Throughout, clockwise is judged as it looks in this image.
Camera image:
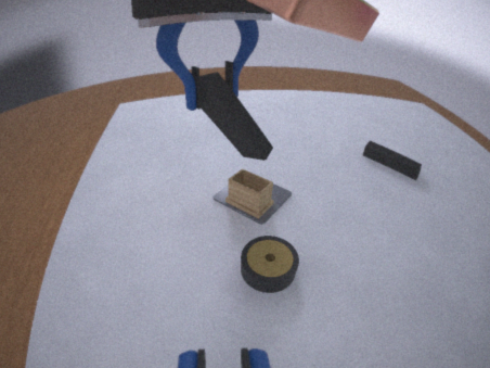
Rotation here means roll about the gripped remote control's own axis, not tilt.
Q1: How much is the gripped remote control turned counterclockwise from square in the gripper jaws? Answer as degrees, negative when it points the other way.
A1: +6
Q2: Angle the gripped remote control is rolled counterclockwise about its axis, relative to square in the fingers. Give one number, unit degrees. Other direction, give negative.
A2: +6
